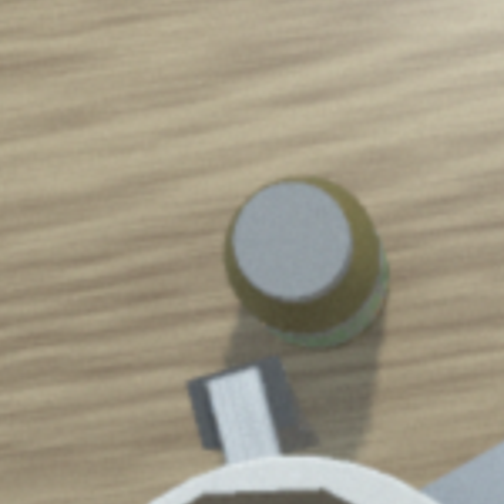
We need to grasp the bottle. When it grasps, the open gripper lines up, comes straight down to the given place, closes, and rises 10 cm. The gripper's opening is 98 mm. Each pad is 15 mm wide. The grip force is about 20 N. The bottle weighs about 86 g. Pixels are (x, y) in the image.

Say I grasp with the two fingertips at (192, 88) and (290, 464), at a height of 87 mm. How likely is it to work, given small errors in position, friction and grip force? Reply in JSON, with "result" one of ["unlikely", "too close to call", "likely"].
{"result": "too close to call"}
